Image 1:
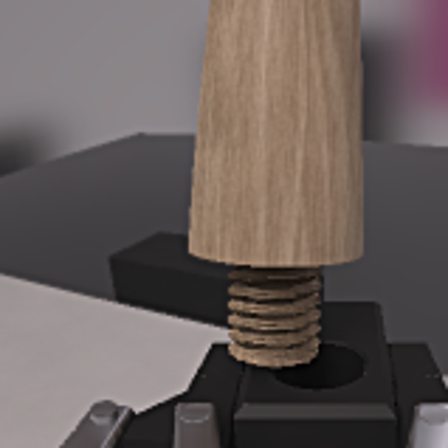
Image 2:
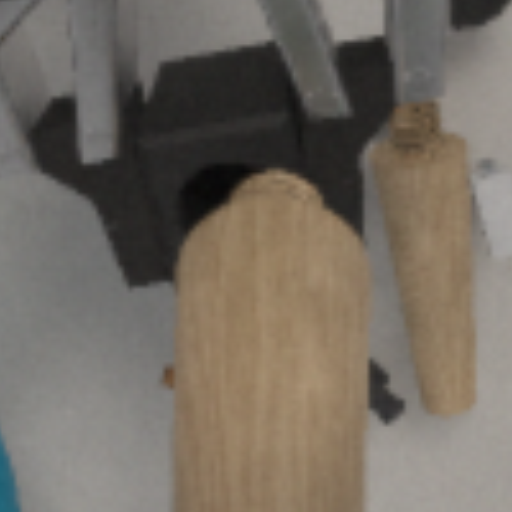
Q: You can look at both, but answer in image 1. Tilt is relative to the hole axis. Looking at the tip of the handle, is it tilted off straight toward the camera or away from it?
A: Toward
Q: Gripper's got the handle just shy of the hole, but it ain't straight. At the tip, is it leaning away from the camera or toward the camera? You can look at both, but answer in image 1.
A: Toward
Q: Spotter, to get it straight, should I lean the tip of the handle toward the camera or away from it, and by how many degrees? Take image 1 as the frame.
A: Away from the camera, 10°
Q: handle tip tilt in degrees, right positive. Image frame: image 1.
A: -3
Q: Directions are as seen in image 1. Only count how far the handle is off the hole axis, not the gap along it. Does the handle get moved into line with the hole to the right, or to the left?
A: right
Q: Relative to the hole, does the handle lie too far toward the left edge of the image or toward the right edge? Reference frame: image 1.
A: It lies too far toward the left edge.
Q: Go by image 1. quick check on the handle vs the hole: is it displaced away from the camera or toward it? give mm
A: away from the camera, 1.4 mm
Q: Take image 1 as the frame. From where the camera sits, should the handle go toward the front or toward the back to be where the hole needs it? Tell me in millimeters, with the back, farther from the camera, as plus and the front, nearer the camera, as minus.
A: -1.4 mm
